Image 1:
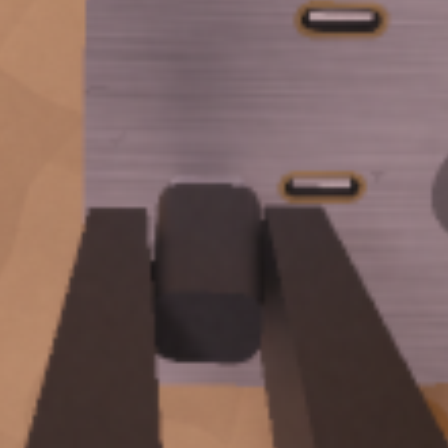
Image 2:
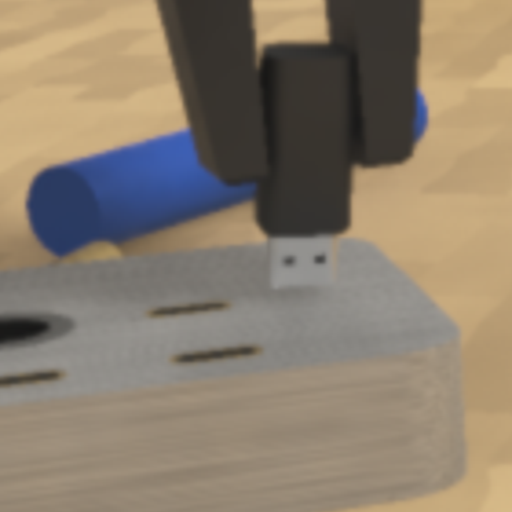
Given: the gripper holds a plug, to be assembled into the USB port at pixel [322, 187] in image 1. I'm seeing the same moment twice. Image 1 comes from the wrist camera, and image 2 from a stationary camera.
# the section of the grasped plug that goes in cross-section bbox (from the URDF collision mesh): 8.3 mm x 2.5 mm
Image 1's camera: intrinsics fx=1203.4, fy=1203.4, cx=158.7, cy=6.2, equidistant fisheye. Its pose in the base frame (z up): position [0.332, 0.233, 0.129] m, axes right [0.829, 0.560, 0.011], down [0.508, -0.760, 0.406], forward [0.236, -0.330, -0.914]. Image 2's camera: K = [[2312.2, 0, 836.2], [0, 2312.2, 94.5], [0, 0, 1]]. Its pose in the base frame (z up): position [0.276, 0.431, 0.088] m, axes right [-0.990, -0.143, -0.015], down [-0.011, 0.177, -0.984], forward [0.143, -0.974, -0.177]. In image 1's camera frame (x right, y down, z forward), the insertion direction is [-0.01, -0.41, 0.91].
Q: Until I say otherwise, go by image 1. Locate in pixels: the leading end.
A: (209, 185)
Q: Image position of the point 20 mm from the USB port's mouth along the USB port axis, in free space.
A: (348, 296)
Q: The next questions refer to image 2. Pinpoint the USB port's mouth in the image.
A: (188, 309)
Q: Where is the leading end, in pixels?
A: (301, 283)
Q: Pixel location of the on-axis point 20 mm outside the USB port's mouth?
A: (177, 141)
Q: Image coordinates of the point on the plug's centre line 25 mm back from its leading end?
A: (306, 78)
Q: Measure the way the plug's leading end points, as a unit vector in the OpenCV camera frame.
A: [-0.08, 0.97, 0.24]
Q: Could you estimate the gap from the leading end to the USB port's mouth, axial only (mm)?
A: 1.8 mm
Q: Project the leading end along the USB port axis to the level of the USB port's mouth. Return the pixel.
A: (301, 298)
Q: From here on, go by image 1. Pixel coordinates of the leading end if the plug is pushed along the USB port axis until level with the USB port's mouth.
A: (208, 177)
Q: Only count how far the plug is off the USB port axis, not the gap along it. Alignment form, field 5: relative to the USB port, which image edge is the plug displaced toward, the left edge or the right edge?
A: Left edge
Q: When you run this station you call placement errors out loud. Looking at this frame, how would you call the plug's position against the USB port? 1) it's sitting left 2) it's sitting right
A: 1
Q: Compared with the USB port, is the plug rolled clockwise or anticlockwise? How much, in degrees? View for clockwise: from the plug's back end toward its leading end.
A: anticlockwise, 1°
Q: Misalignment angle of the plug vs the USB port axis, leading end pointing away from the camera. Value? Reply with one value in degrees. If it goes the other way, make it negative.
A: 7
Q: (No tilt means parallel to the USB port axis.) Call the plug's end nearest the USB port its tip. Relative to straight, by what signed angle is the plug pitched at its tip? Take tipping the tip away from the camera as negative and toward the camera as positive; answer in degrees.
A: -7°
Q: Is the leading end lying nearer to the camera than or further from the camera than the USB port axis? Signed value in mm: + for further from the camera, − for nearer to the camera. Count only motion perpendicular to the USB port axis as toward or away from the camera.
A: -3.9
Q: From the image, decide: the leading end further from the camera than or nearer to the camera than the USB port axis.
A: nearer
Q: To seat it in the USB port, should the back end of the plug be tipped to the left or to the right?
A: right
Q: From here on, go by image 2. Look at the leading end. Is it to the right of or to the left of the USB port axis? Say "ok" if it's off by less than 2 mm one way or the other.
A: right
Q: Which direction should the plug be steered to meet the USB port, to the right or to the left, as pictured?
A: It should be steered to the left.
